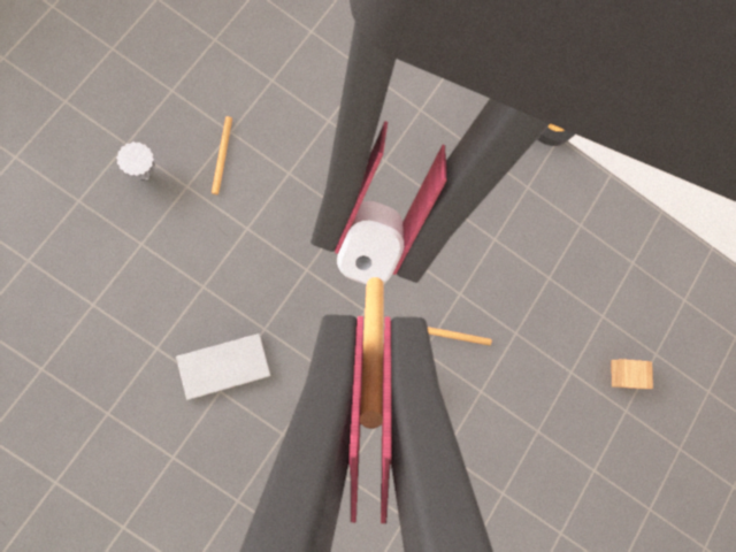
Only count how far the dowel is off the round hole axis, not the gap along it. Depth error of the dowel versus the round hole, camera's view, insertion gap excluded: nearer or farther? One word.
nearer

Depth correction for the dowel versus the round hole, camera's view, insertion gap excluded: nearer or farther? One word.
farther

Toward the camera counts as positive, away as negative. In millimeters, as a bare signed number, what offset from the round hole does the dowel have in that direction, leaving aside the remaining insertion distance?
3.5

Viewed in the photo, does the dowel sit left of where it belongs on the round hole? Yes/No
No

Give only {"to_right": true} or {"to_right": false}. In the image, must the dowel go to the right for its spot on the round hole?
{"to_right": false}

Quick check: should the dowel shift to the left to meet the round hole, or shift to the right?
It should shift to the left.
